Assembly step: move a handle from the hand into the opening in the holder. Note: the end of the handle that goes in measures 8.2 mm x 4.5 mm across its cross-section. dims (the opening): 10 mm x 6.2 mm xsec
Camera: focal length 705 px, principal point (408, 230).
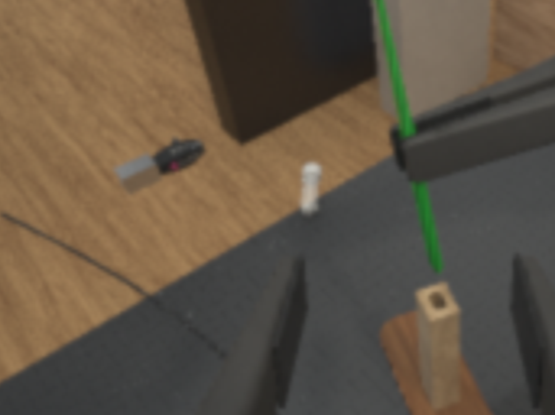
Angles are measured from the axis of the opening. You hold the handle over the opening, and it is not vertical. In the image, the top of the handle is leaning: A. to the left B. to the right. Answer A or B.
A

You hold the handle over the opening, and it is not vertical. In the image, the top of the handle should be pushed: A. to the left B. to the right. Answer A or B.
B

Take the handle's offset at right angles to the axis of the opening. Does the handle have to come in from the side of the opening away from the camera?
Yes

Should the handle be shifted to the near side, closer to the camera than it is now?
Yes

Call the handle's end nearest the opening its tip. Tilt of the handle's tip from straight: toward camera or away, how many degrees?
Toward, 11.4°
